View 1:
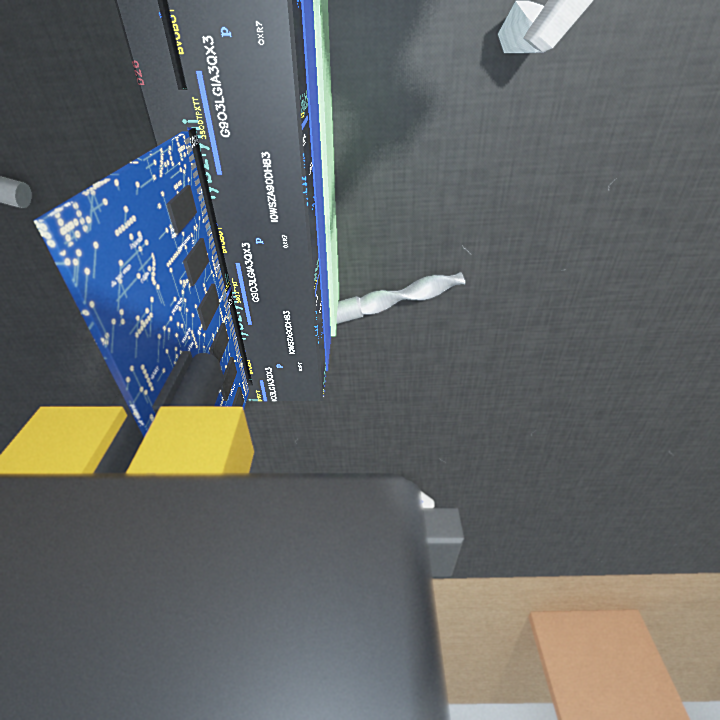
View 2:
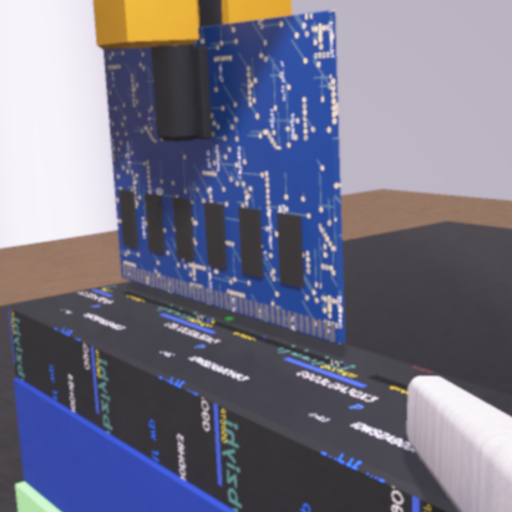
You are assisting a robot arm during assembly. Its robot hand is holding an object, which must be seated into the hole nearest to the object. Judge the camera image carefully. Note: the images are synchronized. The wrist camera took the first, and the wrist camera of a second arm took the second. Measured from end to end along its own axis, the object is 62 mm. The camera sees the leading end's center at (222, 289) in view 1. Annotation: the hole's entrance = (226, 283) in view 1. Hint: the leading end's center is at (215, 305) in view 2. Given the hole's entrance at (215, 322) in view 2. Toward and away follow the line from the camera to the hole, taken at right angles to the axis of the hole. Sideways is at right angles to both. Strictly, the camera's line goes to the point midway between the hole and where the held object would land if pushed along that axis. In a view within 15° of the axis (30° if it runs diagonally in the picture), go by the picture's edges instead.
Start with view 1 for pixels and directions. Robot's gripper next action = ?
It's lined up and straight, so push it straight in.

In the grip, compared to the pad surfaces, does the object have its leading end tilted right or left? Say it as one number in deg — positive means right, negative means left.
0
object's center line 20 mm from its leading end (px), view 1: (205, 323)
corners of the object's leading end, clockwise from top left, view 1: (184, 141), (190, 141), (248, 386), (244, 386)
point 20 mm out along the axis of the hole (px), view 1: (209, 315)
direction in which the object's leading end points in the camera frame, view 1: [0.00, -0.63, 0.77]
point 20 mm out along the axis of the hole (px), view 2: (210, 238)
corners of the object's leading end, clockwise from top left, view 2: (125, 279), (130, 278), (337, 341), (331, 342)
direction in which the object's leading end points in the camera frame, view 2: [0.06, 0.97, 0.22]
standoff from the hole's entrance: 4.2 mm
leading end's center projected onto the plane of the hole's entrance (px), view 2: (216, 322)
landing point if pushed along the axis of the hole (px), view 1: (226, 283)

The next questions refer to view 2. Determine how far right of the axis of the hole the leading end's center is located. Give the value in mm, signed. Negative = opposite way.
0.3
